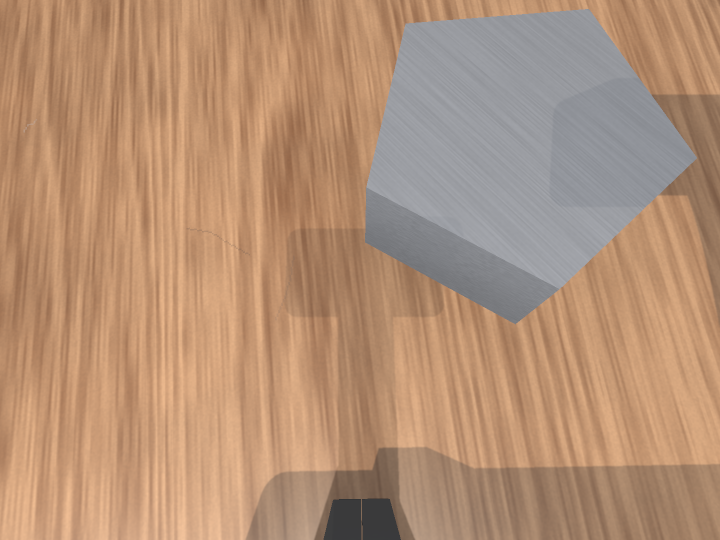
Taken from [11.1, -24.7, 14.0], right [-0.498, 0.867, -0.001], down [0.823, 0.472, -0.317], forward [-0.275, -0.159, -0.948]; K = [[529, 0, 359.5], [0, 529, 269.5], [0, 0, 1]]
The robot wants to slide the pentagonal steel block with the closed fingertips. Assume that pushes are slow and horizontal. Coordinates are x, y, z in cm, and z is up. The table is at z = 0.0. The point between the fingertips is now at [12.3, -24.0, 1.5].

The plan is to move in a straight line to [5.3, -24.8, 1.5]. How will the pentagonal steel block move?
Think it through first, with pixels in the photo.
The push goes from [361, 514] to [473, 236].
In the photo, it goes mostly up.
The center of mass is at [504, 162]. Projected to the push's height, it's at [502, 166].
The push's line passes through the center of mass.
Pushing up, through the center of mass, slides it with almost no turn.
Answer: It slides along with almost no turn.
